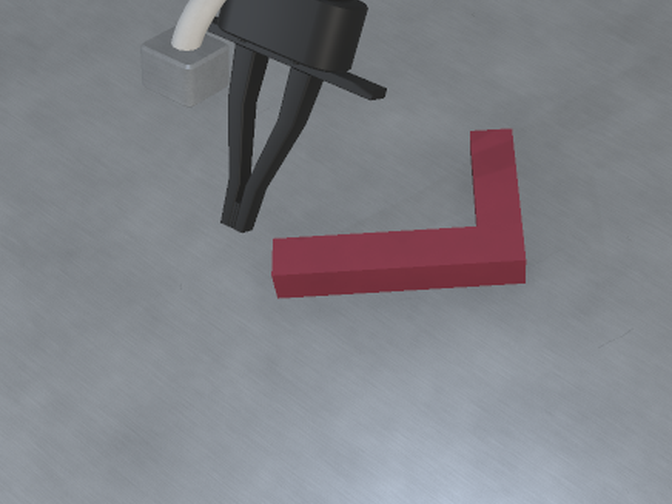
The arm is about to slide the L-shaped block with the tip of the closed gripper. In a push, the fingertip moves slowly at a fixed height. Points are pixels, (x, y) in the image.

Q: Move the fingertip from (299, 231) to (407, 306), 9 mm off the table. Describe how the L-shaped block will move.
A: It slides, and turns counterclockwise by about 35° (seen from above).

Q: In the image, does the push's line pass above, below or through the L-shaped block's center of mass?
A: Below it

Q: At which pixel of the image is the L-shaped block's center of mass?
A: (432, 236)

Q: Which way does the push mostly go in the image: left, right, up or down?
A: right
